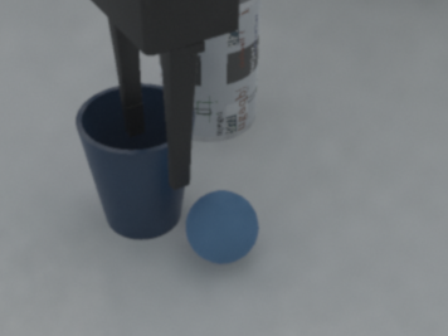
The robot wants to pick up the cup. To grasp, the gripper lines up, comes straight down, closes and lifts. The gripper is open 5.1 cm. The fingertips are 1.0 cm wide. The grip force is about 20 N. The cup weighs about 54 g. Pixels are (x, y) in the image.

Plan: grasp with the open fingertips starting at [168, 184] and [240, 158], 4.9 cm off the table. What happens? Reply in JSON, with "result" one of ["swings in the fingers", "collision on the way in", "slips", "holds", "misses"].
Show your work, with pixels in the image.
Way in: a finger hits the cup at [167, 146].
Answer: {"result": "collision on the way in"}
